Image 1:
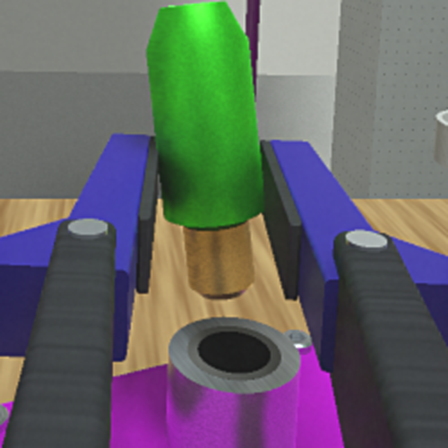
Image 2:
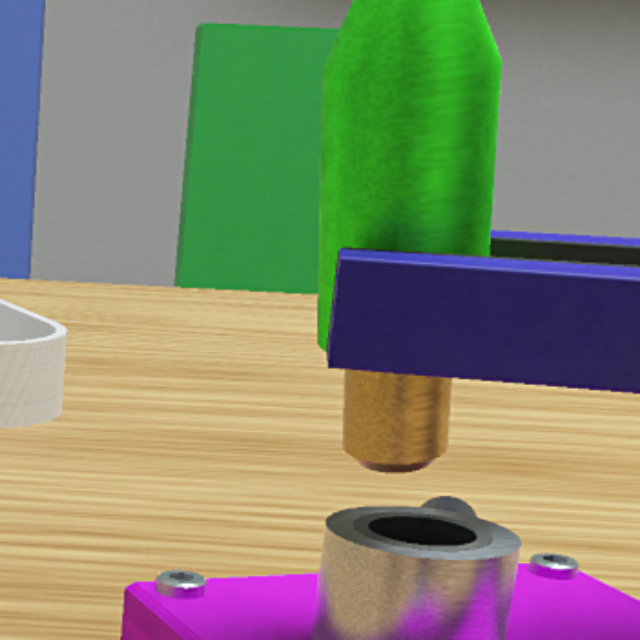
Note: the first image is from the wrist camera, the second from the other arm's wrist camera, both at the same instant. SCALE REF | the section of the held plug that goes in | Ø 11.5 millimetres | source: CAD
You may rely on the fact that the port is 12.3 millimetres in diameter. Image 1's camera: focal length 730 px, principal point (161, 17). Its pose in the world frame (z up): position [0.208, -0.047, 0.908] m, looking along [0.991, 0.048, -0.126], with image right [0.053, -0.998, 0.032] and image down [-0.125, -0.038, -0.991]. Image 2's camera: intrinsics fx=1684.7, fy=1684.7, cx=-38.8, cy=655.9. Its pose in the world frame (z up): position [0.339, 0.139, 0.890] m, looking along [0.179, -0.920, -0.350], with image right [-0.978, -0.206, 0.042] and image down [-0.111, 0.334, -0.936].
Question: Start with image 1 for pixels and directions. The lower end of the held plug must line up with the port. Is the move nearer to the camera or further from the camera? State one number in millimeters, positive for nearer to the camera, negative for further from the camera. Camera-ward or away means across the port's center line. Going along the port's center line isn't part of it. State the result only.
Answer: 4.2

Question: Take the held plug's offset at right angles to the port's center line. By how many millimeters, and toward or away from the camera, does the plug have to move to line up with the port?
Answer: 4.2 mm toward the camera.

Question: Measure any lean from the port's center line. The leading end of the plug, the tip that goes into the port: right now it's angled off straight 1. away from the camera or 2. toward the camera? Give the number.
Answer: 2

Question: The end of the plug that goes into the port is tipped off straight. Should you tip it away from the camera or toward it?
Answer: away
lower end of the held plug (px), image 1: (222, 290)
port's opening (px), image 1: (233, 351)
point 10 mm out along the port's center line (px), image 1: (236, 295)
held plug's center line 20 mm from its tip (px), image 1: (210, 175)
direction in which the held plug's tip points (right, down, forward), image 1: [0.11, 0.99, 0.03]
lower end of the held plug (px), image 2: (394, 459)
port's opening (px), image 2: (422, 531)
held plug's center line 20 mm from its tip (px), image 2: (401, 285)
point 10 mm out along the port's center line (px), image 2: (434, 446)
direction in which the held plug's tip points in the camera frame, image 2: [0.08, 0.88, 0.46]
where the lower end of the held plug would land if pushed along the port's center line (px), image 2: (384, 532)
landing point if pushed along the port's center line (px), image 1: (220, 336)
